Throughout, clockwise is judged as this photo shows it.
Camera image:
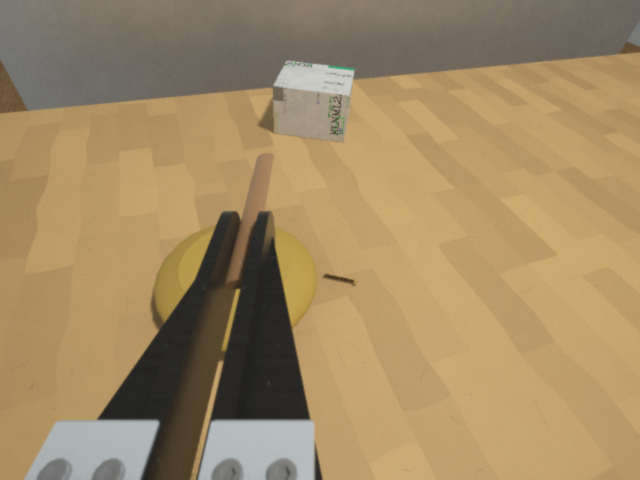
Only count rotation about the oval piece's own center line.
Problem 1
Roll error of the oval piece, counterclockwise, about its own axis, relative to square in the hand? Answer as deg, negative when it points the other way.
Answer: 14
